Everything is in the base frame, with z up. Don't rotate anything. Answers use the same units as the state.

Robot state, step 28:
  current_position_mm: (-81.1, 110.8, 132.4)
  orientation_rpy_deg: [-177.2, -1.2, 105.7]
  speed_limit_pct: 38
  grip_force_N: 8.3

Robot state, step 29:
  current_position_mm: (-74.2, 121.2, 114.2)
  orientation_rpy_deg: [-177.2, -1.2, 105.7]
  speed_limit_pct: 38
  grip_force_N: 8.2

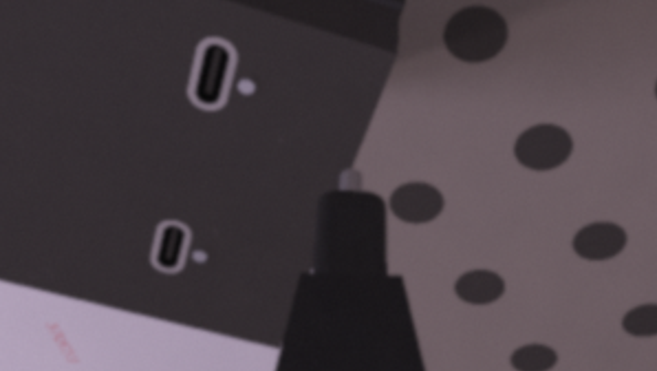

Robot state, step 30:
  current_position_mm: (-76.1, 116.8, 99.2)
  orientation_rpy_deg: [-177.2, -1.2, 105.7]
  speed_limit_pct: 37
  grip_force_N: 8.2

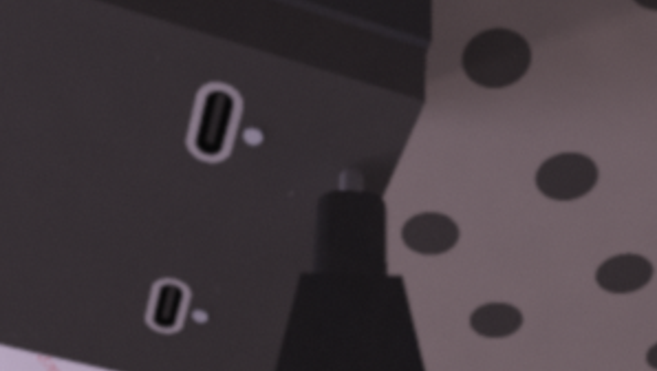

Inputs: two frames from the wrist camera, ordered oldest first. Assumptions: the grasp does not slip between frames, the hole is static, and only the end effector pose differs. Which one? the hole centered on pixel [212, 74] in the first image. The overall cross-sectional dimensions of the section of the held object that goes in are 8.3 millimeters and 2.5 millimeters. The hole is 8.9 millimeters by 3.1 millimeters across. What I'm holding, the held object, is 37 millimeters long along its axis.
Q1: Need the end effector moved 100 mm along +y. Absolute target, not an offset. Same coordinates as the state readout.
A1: (-76.1, 216.8, 99.2)
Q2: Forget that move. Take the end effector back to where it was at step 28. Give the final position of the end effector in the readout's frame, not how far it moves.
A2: (-81.1, 110.8, 132.4)
